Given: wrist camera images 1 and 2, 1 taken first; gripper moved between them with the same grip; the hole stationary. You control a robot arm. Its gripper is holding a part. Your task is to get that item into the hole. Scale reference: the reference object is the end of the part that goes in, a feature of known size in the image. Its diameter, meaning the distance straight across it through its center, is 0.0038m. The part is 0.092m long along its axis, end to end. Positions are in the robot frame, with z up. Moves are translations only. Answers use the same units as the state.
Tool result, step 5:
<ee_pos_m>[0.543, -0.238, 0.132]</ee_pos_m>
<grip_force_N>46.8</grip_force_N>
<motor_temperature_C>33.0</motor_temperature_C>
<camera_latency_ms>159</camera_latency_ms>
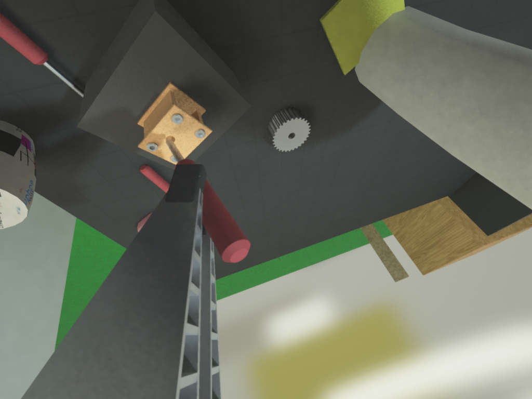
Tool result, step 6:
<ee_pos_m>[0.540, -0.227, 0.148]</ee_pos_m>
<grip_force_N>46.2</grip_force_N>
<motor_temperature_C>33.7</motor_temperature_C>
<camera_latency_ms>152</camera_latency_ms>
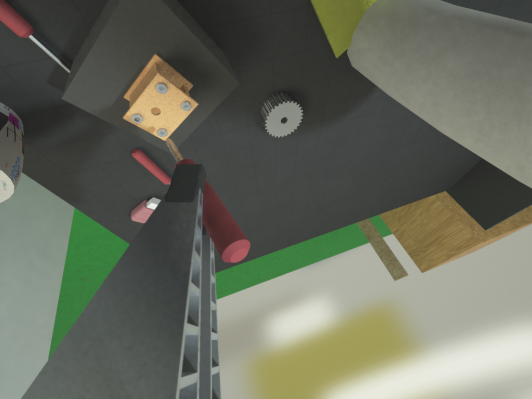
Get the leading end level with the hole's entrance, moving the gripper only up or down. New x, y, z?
[0.540, -0.227, 0.129]
